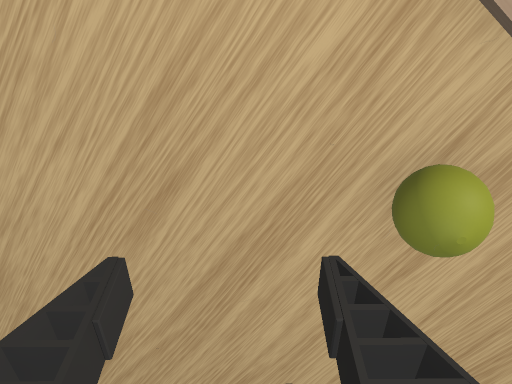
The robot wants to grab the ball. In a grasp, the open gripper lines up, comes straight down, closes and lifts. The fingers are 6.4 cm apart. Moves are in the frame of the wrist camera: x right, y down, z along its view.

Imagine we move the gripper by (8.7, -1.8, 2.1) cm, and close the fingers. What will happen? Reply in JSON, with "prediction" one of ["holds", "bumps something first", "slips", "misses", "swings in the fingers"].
{"prediction": "holds"}

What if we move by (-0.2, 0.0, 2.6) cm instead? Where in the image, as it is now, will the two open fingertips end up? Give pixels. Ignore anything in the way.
(146, 261) and (304, 261)

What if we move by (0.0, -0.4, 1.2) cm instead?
(140, 258) and (313, 257)

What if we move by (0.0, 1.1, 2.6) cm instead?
(150, 289) and (308, 289)

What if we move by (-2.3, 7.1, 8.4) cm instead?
(137, 371) and (253, 370)

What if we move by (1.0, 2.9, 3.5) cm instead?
(179, 326) and (328, 325)
